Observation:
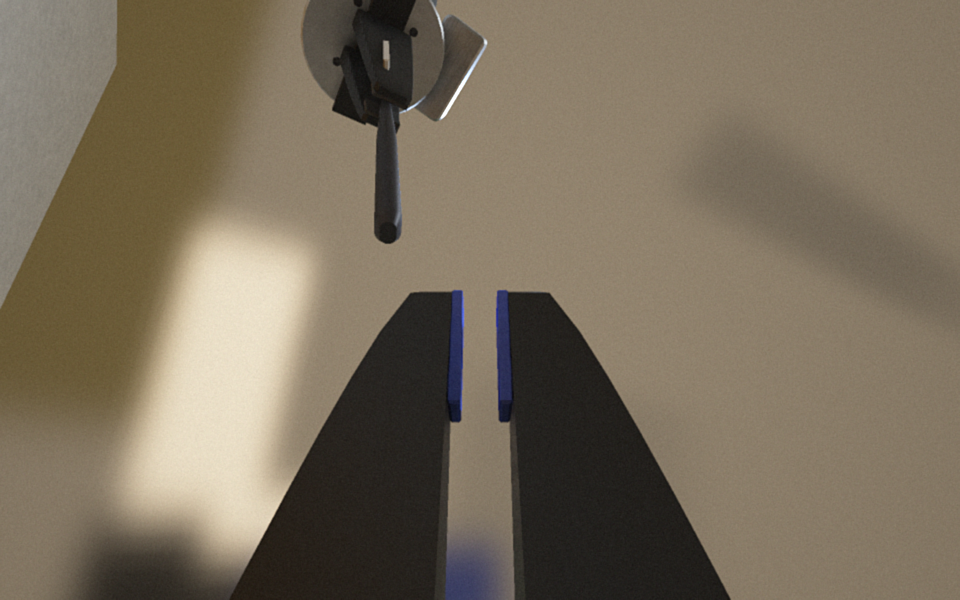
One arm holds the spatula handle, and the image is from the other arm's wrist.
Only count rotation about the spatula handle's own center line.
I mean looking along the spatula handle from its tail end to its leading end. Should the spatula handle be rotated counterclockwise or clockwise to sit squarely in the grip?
Counterclockwise
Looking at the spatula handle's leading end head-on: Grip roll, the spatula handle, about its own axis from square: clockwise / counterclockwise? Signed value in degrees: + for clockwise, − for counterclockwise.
-21
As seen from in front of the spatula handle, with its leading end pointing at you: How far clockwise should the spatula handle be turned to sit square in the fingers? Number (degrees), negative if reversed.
+21
